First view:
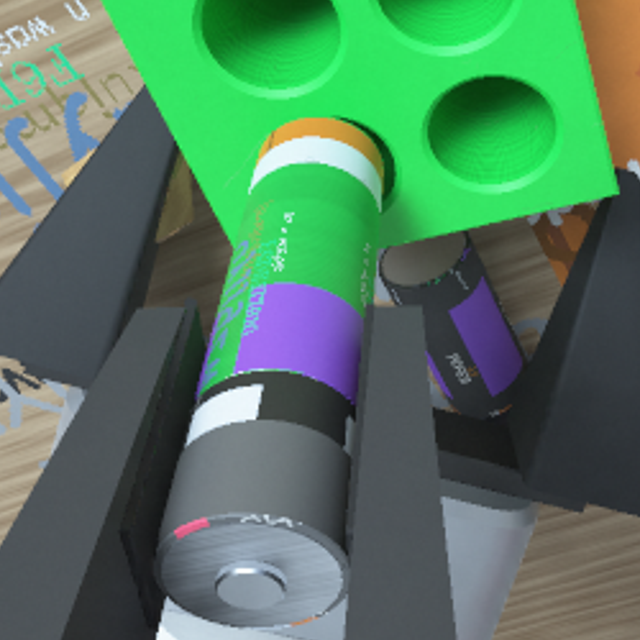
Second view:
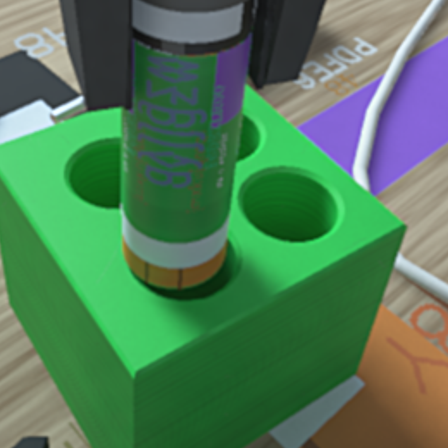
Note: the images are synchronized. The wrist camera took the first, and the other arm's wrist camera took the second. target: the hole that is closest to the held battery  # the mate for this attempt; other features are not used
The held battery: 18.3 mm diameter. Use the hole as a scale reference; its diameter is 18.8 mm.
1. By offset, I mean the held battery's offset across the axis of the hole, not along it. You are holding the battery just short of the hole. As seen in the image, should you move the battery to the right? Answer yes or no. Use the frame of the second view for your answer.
Yes
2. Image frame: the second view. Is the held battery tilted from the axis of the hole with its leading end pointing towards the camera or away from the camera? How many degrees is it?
0 degrees
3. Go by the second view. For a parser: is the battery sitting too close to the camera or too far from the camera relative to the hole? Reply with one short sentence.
It is too far from the camera.
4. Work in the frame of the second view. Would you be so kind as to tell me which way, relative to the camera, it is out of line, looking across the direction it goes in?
Away from the camera
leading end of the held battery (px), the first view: (321, 167)
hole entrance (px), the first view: (332, 174)
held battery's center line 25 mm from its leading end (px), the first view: (301, 282)
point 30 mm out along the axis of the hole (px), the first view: (310, 318)
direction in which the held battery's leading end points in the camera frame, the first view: [-0.02, -0.57, 0.82]
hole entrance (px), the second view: (184, 253)
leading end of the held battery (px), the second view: (173, 248)
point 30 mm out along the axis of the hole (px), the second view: (193, 124)
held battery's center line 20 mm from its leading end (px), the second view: (178, 166)
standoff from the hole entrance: 0.1 mm
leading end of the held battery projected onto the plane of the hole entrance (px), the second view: (173, 249)
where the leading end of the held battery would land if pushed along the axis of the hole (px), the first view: (321, 166)
